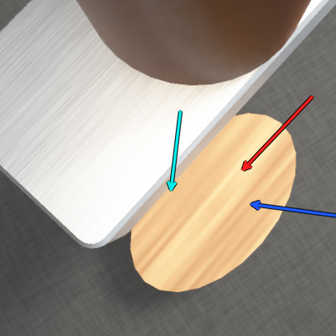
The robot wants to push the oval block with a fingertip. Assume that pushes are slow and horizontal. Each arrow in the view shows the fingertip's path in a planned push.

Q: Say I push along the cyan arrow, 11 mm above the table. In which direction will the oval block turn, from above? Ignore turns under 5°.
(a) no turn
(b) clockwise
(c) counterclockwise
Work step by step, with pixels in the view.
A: The push goes from (180, 111) to (171, 189).
In the view, it goes mostly down.
The center of mass is at (213, 200).
The push's line passes left of the center of mass.
Pushing down, left of the center of mass, turns it counterclockwise.
Answer: c
